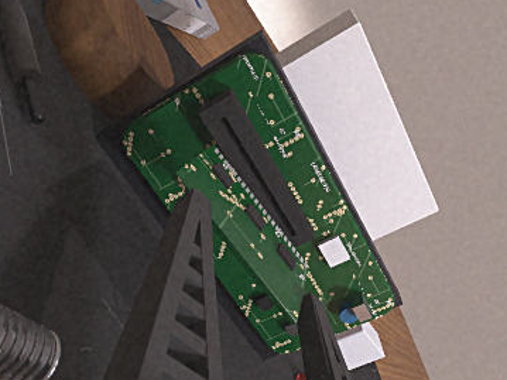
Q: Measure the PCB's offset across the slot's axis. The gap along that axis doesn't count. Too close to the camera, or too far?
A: Too far.
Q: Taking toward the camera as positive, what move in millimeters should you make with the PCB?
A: 1.6 mm
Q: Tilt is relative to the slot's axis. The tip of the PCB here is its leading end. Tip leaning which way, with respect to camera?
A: Away from the camera.
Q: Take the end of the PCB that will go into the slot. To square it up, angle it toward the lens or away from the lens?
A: Toward the lens
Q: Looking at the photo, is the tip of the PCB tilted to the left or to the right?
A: To the right.
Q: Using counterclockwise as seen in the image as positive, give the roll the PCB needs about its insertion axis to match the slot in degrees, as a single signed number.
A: -10.0
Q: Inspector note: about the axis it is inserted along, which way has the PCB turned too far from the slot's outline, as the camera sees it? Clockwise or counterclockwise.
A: counterclockwise
